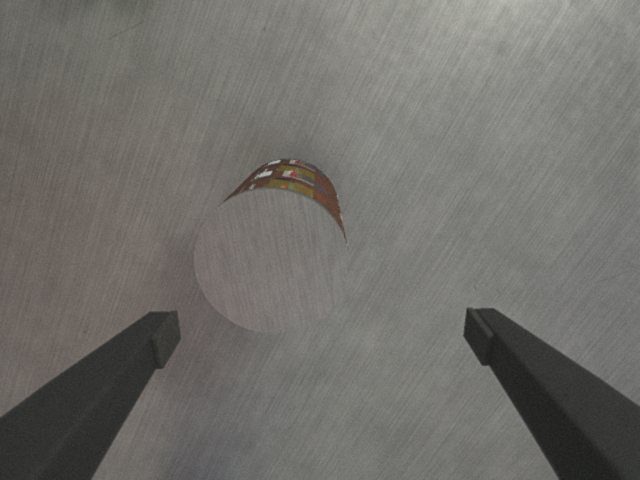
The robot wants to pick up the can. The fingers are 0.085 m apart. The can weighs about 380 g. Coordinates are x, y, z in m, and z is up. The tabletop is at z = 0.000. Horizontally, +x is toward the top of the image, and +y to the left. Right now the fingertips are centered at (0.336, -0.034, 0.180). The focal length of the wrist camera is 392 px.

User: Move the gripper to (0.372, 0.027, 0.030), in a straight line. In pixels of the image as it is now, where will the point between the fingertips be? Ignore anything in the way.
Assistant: (224, 148)

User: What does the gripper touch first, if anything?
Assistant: The can

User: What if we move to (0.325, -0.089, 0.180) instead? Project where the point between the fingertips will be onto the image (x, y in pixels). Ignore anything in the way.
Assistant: (502, 354)

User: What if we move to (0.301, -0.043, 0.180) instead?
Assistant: (351, 417)
